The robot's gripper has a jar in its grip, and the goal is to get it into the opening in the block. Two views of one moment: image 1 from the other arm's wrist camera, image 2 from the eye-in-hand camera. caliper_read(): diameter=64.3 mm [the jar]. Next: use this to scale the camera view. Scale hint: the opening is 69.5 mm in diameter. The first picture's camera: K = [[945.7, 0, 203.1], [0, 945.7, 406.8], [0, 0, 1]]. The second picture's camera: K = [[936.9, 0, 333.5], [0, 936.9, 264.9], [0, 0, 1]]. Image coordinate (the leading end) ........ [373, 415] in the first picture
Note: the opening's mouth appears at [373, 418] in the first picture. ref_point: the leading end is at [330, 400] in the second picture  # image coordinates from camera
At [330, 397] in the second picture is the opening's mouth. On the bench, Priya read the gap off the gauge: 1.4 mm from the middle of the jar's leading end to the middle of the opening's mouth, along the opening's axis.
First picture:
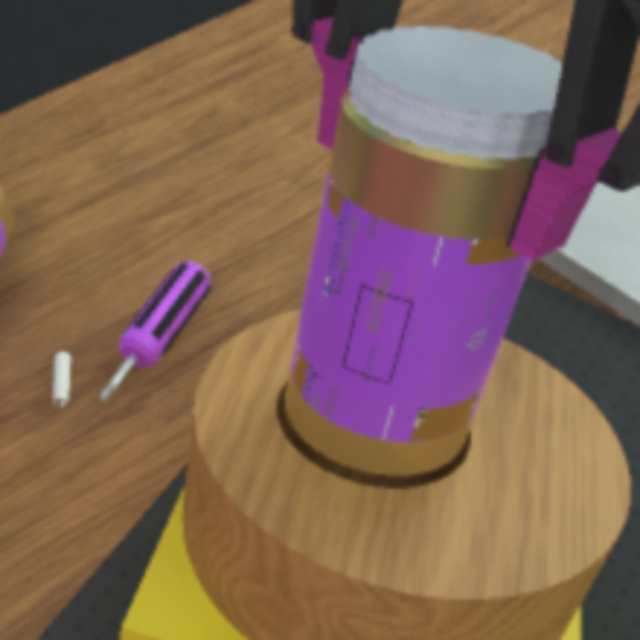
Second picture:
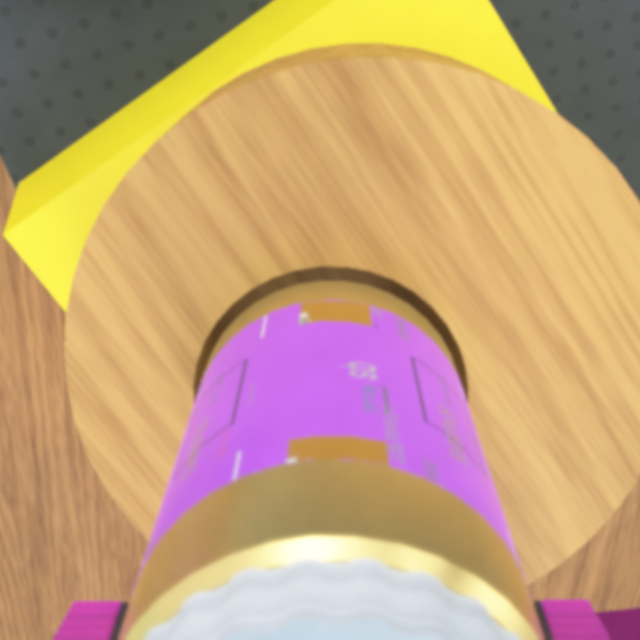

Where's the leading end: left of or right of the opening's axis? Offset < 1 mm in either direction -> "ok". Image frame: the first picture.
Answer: ok
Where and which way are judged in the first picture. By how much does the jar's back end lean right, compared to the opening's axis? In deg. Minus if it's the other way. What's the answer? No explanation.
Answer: 0
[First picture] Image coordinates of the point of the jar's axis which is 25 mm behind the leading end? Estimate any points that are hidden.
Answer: [389, 359]
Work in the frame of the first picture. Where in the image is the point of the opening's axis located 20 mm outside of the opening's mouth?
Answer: [385, 374]
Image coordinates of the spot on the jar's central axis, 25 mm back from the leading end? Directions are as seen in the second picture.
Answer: [330, 447]
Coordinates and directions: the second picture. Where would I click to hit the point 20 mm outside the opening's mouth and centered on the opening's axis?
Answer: [330, 434]
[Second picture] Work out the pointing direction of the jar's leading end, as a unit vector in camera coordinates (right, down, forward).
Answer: [0.00, -0.29, 0.96]
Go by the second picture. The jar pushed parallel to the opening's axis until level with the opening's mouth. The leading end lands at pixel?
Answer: [330, 397]
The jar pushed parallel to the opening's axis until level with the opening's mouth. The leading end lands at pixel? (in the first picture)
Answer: [373, 418]
